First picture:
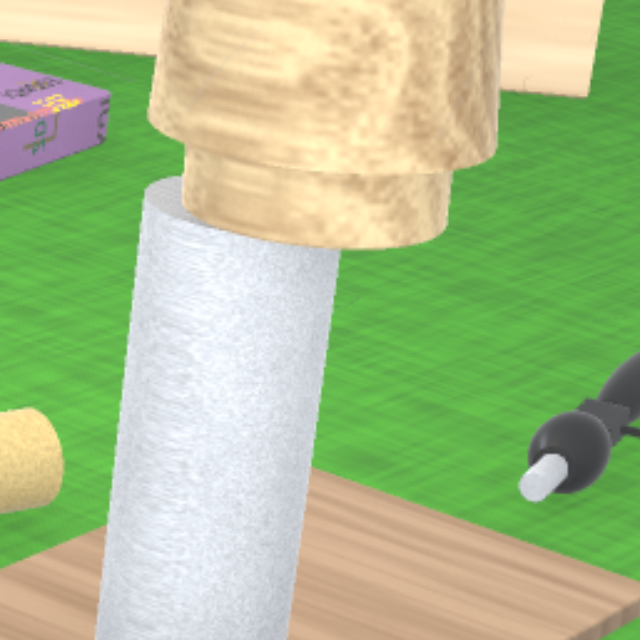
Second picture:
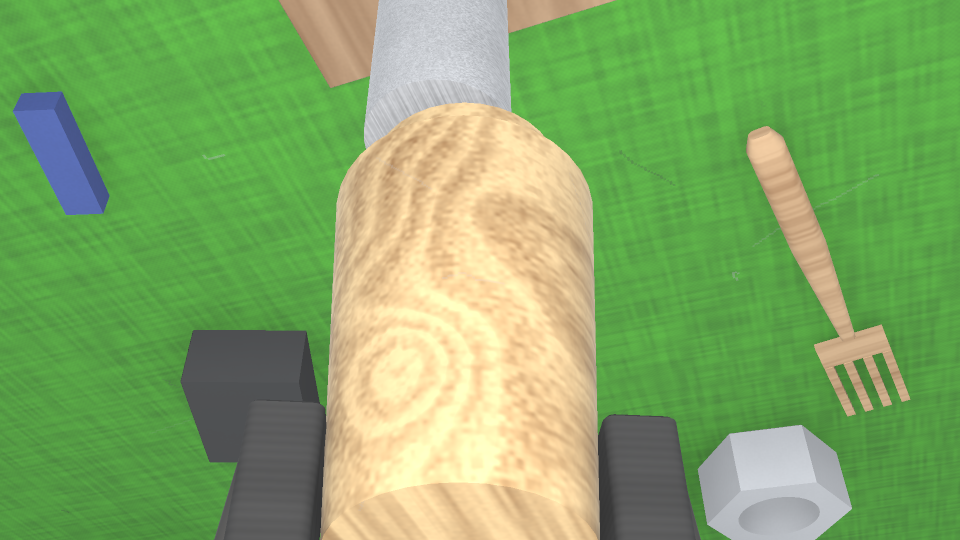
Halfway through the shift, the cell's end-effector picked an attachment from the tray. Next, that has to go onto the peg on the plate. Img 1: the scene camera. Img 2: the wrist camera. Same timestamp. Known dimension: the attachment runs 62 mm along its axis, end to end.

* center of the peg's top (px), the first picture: (244, 204)
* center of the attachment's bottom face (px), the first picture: (313, 213)
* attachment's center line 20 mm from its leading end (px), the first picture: (332, 24)
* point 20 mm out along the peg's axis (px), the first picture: (267, 18)
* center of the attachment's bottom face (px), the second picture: (465, 178)
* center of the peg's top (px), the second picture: (438, 139)
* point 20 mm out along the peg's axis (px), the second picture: (434, 239)
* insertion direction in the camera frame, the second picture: [0.00, -0.74, 0.67]
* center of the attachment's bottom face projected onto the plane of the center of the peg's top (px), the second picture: (465, 175)
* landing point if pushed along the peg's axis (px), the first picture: (312, 221)

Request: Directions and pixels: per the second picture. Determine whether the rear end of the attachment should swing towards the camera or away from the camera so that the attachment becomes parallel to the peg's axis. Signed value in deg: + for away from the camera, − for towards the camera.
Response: +3

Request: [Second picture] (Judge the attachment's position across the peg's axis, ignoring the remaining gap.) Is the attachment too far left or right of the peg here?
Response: right

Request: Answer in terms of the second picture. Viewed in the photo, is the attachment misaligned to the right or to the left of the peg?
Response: Right

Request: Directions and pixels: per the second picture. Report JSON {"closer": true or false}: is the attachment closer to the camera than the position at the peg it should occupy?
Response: {"closer": false}

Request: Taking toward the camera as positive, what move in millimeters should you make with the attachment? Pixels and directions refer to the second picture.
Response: 6.8 mm

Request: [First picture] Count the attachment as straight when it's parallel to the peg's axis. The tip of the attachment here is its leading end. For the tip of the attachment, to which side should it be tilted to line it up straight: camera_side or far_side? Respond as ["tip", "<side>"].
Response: ["tip", "far_side"]

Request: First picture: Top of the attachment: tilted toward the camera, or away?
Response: Away
